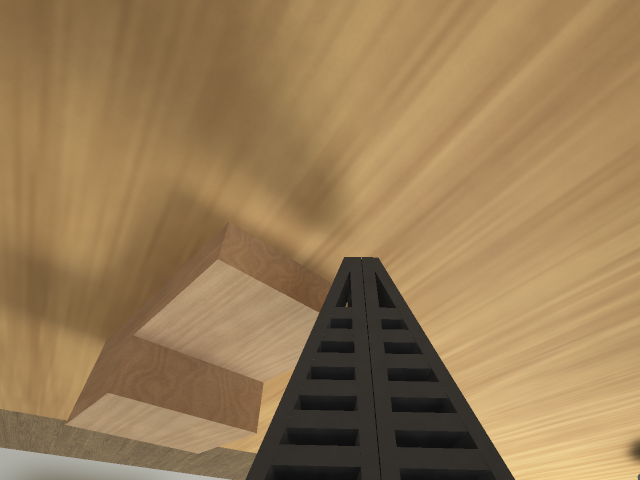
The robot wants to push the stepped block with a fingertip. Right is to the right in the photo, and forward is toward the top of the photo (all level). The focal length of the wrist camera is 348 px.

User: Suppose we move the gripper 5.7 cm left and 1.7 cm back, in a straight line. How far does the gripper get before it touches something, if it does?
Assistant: About 1.3 cm
